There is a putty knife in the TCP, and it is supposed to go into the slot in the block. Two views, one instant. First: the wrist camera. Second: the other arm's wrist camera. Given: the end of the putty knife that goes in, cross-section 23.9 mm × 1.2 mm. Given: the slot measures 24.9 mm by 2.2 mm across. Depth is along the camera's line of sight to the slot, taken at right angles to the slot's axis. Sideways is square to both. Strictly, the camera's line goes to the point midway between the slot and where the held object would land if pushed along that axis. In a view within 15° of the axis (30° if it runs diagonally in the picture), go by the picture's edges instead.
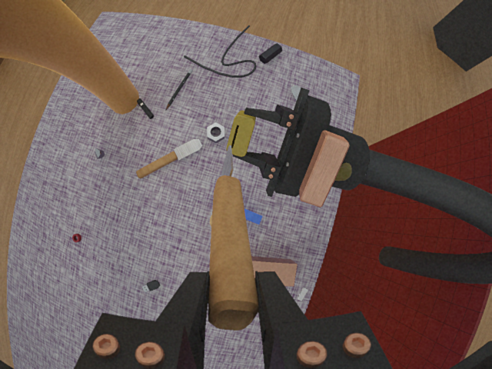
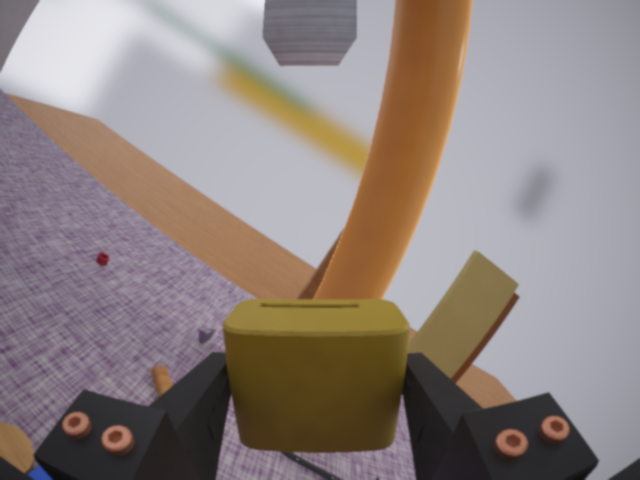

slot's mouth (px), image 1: [234, 136]
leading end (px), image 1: [226, 156]
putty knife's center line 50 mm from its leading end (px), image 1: [226, 186]
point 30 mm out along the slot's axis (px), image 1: [231, 145]
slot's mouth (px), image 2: [309, 305]
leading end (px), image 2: [308, 65]
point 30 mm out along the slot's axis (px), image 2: [308, 184]
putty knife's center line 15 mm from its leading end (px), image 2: [310, 13]
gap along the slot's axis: 60 mm
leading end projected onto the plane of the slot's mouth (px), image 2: [308, 305]
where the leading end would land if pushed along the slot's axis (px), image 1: [234, 137]
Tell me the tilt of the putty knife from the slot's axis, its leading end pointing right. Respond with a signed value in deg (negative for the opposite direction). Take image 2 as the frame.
-0.6
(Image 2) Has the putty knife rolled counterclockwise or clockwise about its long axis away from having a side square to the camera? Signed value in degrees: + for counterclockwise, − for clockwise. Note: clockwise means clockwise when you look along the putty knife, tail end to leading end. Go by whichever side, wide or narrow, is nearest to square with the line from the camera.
-3.8
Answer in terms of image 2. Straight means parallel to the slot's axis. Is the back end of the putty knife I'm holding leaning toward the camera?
Yes.
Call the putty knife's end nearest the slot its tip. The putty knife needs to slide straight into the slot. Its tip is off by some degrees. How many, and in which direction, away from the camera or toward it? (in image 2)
9.0 degrees, away from the camera.
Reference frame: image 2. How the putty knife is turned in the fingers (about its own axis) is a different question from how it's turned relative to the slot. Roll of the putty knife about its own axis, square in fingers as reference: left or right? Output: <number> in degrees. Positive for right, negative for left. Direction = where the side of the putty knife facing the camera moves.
-15.8
